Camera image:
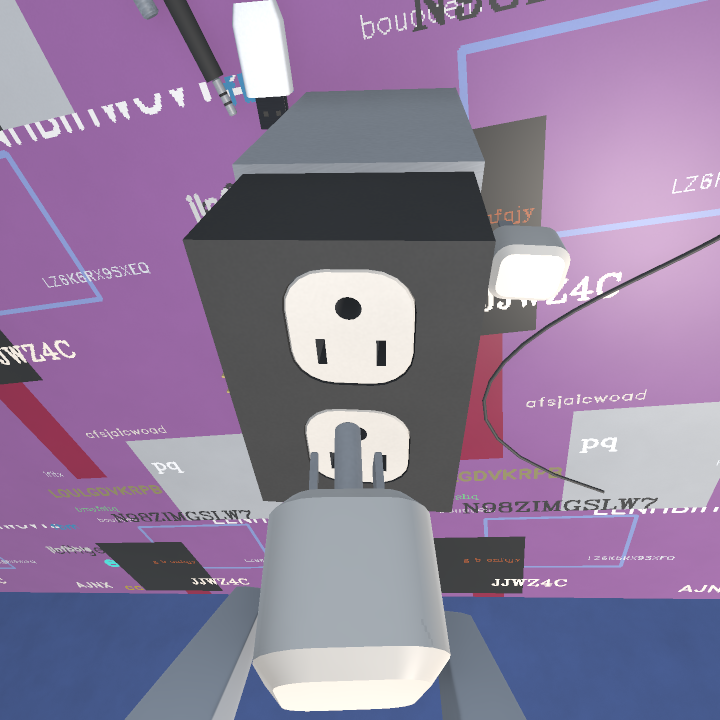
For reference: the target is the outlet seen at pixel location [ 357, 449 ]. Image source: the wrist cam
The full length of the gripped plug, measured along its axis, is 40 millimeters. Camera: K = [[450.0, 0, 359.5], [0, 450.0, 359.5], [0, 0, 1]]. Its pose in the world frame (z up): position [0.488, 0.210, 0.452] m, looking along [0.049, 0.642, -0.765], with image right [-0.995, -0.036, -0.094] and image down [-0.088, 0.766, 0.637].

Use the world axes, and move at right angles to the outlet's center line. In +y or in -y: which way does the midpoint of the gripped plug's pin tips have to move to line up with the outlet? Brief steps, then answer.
Move right ≈ 2.5 mm, along [-1.00, 0.06, 0.00]
Move away from the camera ≈ 21.5 mm, along [0.06, 1.00, 0.00]
y: 2.5 × 0.06 + 21.5 × 1.0 = 21.6 mm
Answer: +y
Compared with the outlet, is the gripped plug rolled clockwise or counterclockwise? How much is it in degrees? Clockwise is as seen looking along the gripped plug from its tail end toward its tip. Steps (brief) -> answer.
Across its tip, its midline runs from (310, 445) to (382, 445)
Matched to the outlet, that would run from (310, 447) to (382, 443)
So it's rolled about 5° clockwise
Answer: Clockwise, 5°
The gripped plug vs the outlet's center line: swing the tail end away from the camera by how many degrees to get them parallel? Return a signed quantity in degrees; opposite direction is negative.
-6
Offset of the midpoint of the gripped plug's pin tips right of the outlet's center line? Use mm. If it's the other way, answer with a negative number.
-2.5
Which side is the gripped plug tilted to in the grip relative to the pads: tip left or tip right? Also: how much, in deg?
Left, 8°
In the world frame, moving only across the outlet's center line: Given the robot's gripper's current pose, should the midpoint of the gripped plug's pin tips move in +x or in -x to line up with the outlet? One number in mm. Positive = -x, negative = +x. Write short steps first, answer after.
Move right ≈ 2.5 mm, along [-1.00, 0.06, 0.00]
Move away from the camera ≈ 21.5 mm, along [0.06, 1.00, 0.00]
x: 2.5 × -1.0 + 21.5 × 0.06 = -1.2 mm
Answer: 1.2
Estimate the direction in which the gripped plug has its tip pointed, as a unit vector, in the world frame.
[0.13, -0.11, -0.99]
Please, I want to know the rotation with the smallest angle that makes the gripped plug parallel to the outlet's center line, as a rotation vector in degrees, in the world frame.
[6, 8, 0]
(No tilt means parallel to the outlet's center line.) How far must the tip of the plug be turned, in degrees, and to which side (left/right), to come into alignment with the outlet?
8 degrees, right
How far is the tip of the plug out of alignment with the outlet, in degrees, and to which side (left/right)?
8 degrees, left
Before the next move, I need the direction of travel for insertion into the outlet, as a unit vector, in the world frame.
[0.00, 0.00, -1.00]
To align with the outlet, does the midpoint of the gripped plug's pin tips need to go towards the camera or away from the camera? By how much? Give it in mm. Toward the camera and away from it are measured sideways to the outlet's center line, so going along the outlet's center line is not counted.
Away, 21.5 mm
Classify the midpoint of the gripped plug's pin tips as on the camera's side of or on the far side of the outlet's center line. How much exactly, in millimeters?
Camera's side, 21.5 mm
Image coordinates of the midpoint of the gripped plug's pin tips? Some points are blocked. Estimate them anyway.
(346, 445)
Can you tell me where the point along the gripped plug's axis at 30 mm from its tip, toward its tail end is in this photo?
(349, 615)
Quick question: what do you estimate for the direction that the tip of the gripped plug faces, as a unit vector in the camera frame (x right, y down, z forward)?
[-0.03, -0.72, 0.69]
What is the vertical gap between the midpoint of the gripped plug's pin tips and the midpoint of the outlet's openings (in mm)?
16.7 mm
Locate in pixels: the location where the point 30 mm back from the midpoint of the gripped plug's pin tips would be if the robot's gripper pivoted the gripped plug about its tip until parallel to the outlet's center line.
(322, 606)
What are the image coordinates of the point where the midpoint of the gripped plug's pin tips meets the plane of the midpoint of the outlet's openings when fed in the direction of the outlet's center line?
(355, 387)
